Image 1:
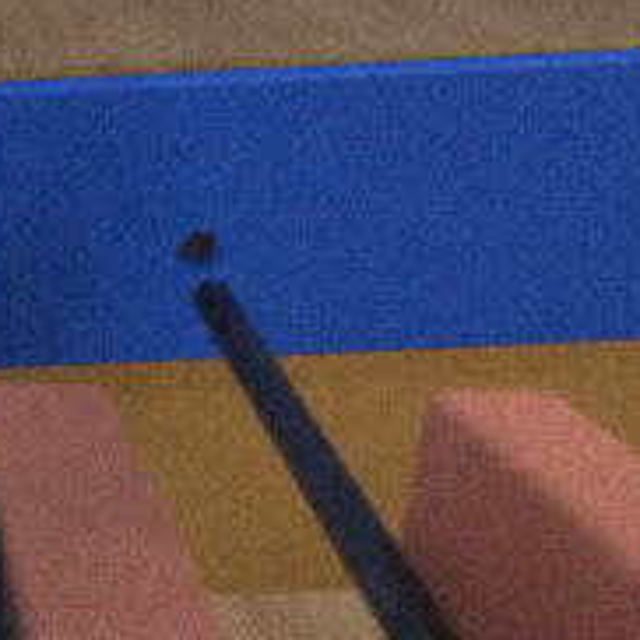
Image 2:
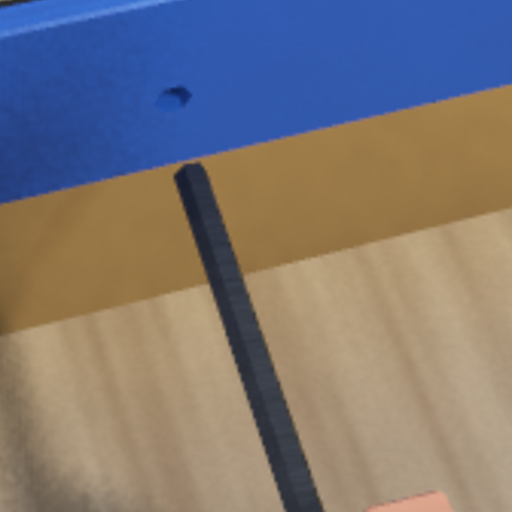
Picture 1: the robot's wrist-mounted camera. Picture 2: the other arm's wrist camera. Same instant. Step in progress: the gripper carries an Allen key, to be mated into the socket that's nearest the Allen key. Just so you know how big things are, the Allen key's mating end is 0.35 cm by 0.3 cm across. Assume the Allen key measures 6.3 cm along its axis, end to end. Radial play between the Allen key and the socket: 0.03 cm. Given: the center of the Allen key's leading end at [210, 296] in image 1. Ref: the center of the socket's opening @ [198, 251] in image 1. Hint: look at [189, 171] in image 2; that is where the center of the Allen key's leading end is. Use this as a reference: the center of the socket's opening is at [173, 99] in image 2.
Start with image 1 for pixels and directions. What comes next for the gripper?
Roll the Allen key 9 degrees counterclockwise, as seen from its back end. Move the Allen key 1 mm right and 2 mm up in the image. Then slide it straight in.
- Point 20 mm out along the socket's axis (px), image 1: [252, 328]
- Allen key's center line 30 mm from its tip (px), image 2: [278, 435]
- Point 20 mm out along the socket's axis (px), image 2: [230, 258]
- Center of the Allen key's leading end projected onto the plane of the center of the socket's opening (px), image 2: [167, 110]
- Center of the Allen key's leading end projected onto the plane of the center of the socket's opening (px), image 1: [190, 267]
